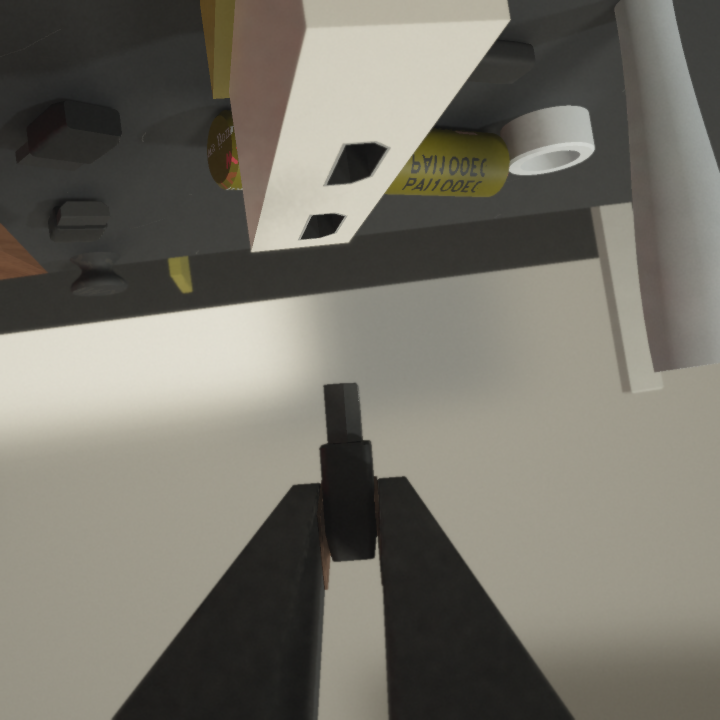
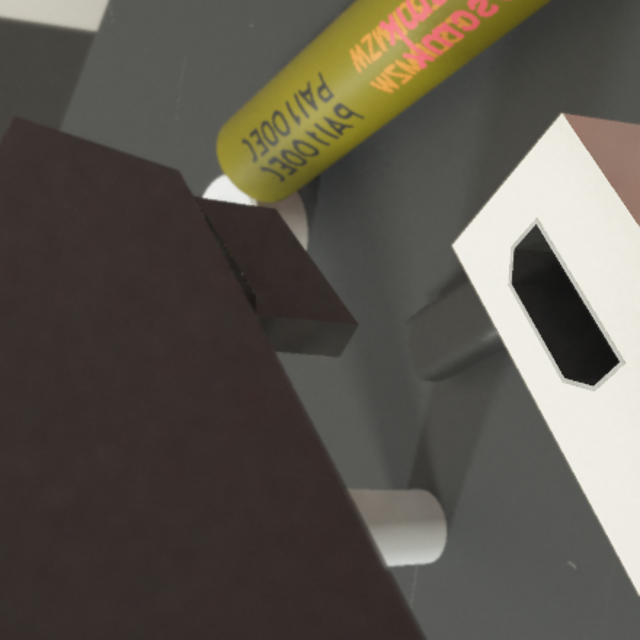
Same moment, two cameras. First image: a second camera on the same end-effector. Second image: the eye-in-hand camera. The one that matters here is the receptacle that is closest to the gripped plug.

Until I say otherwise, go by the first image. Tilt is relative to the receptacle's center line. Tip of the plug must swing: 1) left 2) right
1
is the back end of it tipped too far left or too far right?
left
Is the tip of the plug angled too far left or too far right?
Too far right
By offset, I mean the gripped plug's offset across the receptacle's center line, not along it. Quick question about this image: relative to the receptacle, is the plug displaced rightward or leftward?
It's displaced leftward.
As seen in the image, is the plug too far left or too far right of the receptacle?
Too far left
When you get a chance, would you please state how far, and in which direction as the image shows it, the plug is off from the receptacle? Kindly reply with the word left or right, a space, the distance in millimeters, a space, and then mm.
left 0.9 mm
